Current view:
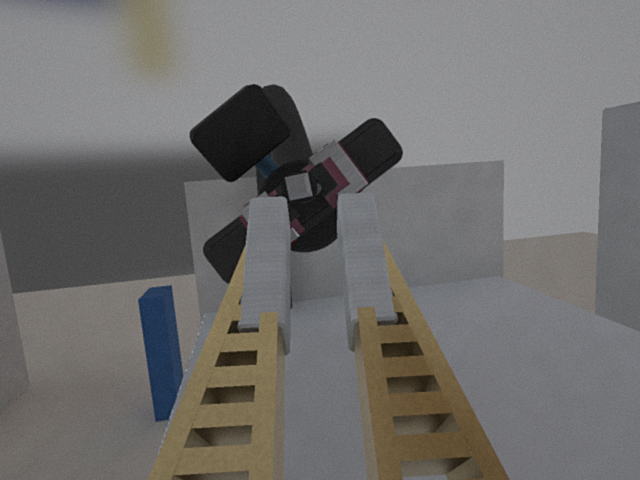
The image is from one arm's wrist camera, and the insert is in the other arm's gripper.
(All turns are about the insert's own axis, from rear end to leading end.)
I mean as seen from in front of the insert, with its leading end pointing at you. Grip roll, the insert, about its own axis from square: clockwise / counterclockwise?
clockwise
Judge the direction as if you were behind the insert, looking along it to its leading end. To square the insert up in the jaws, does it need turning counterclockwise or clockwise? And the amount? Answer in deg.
clockwise, 25°
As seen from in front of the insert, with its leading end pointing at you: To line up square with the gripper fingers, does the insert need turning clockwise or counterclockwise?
counterclockwise
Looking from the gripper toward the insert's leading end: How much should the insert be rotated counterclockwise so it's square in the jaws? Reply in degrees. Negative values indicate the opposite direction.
-25
